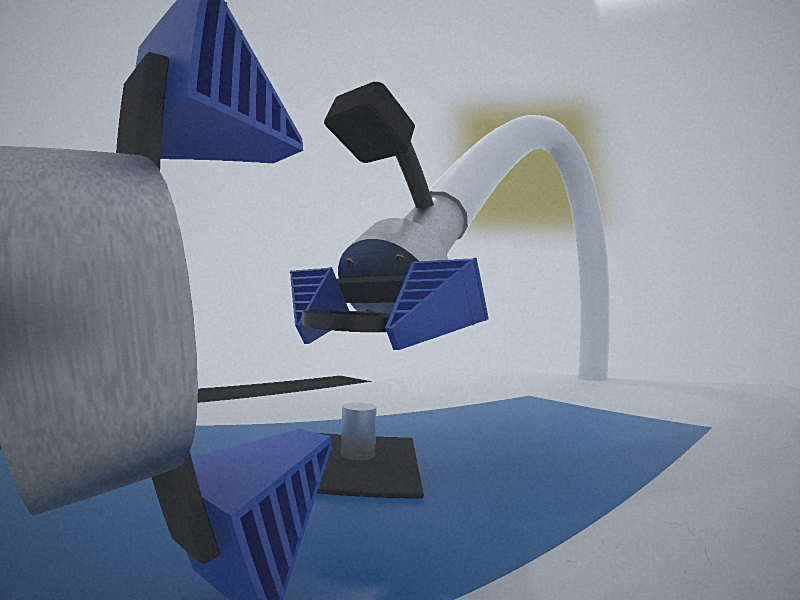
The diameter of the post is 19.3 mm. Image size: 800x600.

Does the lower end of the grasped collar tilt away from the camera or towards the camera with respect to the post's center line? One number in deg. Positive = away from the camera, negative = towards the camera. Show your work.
If it were straight, the grasped collar would be seen about 88° from end-on
It's seen about 85° from end-on
Its top leans 88 - 85 = 3° towards the camera, so its lower end points away from the camera
Answer: 3

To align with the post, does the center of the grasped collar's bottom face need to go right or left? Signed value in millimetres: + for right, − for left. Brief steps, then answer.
Lower end at (353, 326), post at (359, 406)
Gap along the axis ≈ 44.7 mm
Pushed straight on, it lands at (350, 409)
Its miss has a component of 8.5 px left
Scale that way ≈ 1.82 px/mm
Offset = 8.5 / 1.82 = 4.7 mm
Answer: 4.7

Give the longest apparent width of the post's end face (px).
34 px

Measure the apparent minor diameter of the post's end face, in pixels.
8 px

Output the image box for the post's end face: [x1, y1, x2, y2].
[342, 402, 376, 410]

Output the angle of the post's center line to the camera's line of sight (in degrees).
77°

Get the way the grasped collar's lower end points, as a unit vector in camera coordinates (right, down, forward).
[-0.05, 1.00, 0.02]

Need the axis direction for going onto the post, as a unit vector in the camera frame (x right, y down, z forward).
[-0.04, 1.00, -0.04]

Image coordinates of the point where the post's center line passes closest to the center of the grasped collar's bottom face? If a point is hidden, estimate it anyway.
(362, 326)

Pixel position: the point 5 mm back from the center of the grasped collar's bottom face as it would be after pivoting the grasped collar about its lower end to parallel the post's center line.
(353, 317)

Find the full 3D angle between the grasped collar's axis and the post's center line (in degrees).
3°
